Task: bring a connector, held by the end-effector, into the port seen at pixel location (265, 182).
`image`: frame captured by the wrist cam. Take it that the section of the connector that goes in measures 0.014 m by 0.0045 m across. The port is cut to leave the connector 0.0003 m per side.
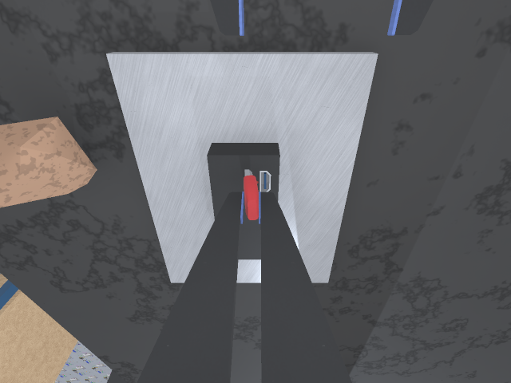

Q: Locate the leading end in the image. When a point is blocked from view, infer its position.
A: (248, 179)
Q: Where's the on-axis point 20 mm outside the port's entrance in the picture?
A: (265, 201)
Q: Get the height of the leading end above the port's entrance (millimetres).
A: 2.9 mm
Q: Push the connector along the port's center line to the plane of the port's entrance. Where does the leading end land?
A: (248, 176)
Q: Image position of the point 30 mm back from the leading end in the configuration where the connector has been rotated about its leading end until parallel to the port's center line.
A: (246, 210)
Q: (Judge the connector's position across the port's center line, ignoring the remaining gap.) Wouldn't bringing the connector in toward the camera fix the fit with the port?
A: No
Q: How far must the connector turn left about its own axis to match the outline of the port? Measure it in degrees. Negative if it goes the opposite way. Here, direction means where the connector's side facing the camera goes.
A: 0.0
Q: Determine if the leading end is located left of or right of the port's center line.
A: left
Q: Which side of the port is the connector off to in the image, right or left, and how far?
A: Left, 10.3 mm
